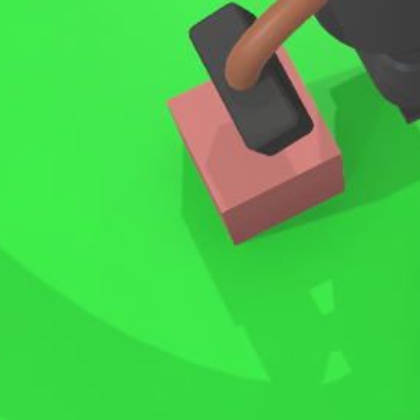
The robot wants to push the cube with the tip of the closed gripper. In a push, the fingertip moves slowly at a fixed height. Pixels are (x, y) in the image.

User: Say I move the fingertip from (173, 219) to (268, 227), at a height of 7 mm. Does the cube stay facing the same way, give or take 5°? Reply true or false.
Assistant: false
